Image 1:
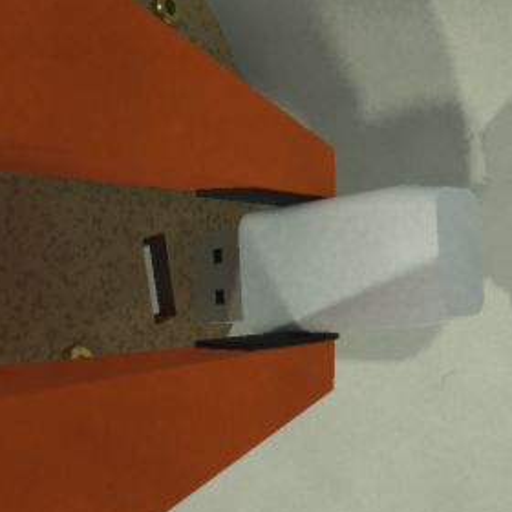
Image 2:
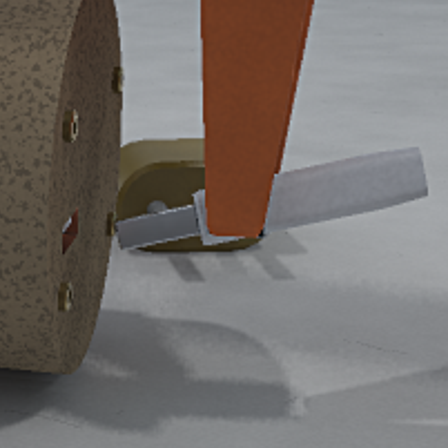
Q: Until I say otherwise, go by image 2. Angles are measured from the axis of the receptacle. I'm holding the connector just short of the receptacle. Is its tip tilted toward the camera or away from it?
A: Toward the camera.
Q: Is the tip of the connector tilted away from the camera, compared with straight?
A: No
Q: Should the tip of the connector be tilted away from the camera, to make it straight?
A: Yes
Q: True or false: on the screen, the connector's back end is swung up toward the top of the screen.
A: True
